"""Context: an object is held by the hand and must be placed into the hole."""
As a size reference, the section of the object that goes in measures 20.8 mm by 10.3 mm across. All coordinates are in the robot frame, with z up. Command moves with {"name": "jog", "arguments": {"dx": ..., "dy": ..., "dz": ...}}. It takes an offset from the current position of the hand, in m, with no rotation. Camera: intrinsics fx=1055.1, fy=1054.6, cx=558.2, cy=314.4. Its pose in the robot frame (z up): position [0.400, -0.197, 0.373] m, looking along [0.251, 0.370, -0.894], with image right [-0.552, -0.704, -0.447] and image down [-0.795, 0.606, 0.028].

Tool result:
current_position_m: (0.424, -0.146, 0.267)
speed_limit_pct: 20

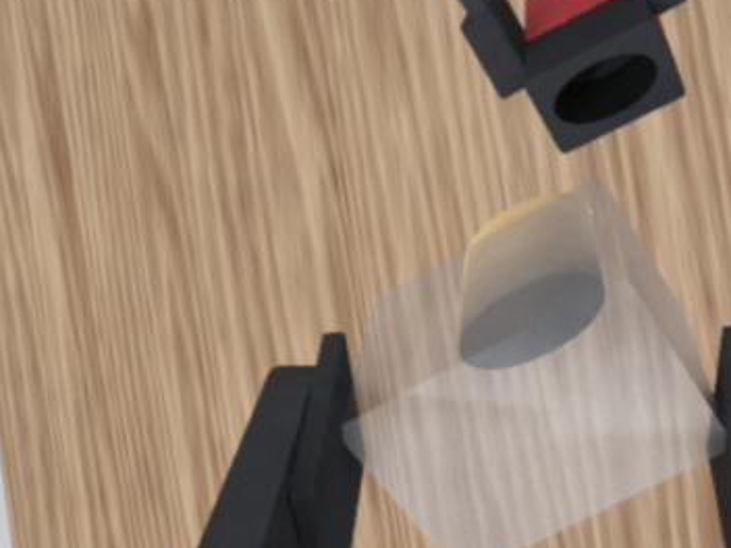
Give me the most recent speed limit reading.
20%
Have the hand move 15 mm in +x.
{"name": "jog", "arguments": {"dx": 0.015, "dy": 0.000, "dz": 0.000}}
